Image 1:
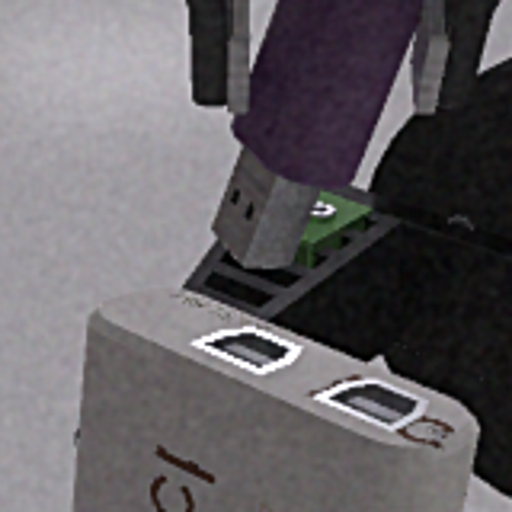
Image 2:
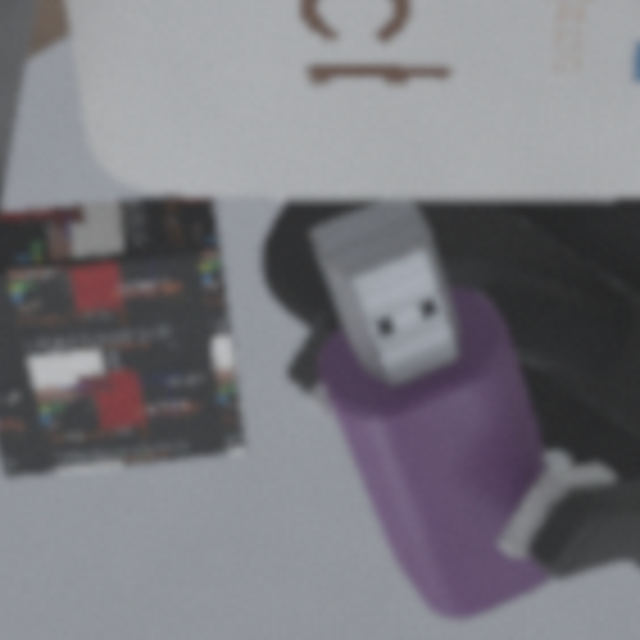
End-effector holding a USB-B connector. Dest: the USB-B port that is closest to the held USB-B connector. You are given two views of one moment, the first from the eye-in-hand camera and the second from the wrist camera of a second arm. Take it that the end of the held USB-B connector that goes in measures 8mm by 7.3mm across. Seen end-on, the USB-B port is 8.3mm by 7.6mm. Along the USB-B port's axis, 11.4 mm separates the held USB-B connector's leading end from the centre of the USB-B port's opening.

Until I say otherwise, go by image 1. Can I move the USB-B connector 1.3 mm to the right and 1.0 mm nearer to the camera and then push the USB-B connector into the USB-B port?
Not yet. Swing the USB-B connector's rear end 13 degrees to the left and 4 degrees further from the camera, pivoting on its tip. Twist it 22 degrees anticlockwise, as seen from its rear end. Then make that move, and guide it straight in.

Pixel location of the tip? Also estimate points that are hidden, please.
(252, 251)

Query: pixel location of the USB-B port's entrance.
(251, 348)

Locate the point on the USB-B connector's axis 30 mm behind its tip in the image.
(348, 8)

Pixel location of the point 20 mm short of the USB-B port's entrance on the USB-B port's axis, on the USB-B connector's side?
(273, 182)

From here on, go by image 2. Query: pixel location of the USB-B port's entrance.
(391, 122)

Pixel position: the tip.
(372, 235)

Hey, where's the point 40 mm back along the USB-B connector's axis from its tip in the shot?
(485, 560)

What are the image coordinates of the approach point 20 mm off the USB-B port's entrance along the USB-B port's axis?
(396, 311)

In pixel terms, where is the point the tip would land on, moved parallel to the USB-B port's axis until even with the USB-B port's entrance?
(368, 122)

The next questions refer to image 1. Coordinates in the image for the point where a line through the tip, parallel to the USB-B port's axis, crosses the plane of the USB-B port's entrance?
(240, 343)

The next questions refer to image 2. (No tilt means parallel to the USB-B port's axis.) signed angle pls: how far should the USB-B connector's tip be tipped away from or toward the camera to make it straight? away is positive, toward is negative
-6°
